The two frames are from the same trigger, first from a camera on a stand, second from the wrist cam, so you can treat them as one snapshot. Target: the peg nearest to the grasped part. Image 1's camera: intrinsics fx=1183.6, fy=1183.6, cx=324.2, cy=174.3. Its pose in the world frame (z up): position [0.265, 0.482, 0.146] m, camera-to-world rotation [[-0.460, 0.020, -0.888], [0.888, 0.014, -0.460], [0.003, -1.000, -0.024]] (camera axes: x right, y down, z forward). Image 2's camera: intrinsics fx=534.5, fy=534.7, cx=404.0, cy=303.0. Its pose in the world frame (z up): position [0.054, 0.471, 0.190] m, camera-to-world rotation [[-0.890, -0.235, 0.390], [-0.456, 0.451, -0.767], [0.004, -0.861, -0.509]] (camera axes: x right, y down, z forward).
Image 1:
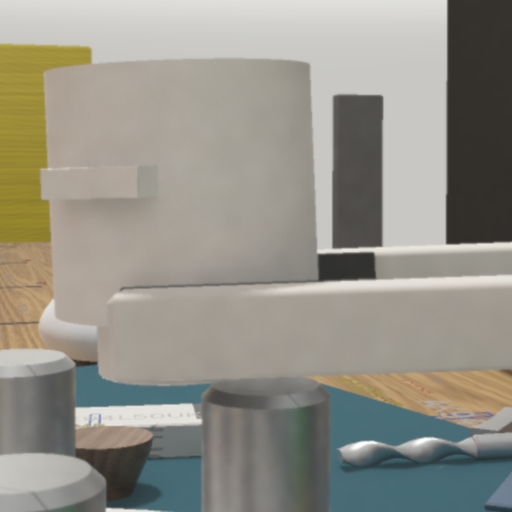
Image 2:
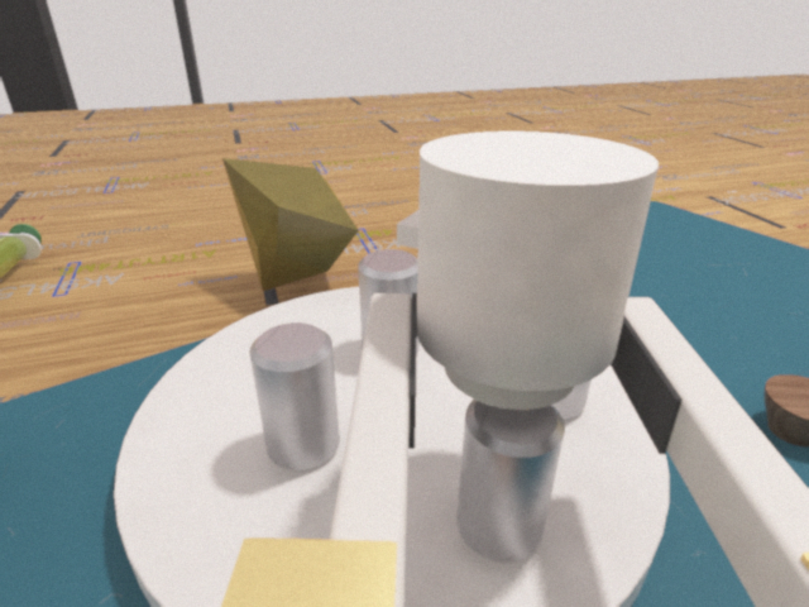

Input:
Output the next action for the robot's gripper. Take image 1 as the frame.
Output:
Swing the grasped part's rear end 2° to the right, pivoting on its lower end. Move the grasped part 14 mm to the right and 2 mm nearer to the camera. Then push it straight on.
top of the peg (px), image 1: (266, 384)
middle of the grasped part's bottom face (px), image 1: (191, 367)
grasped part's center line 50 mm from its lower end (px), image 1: (179, 99)
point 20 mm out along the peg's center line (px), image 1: (266, 277)
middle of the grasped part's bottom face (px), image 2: (508, 368)
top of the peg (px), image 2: (515, 414)
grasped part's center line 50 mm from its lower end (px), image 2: (531, 178)
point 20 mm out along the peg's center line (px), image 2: (525, 346)
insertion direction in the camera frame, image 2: [0.00, 0.86, 0.51]
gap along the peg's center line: 3 mm
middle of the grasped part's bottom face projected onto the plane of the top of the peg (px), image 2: (507, 377)
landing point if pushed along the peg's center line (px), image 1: (191, 383)

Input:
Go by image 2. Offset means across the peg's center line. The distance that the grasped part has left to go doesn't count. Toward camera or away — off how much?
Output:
14 mm away from the camera.
